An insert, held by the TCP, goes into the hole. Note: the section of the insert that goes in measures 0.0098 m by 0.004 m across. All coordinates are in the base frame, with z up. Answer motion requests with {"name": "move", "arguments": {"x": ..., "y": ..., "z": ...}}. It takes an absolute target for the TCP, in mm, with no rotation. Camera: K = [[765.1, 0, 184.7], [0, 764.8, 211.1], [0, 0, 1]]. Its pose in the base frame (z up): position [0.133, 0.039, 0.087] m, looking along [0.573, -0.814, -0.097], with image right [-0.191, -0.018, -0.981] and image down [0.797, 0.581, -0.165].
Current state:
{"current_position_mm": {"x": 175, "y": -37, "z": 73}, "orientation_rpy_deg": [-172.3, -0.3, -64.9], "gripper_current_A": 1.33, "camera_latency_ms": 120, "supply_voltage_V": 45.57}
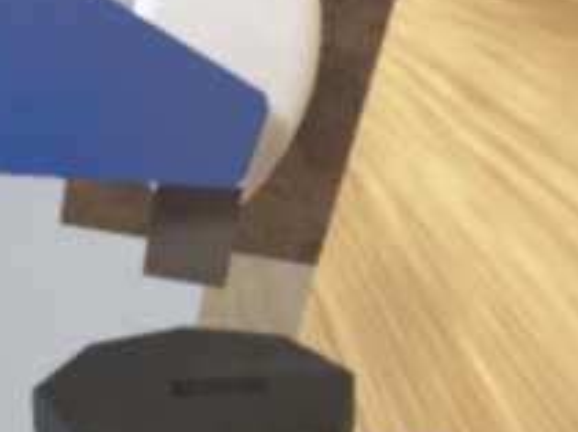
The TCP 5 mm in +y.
{"name": "move", "arguments": {"x": 175, "y": -32, "z": 73}}
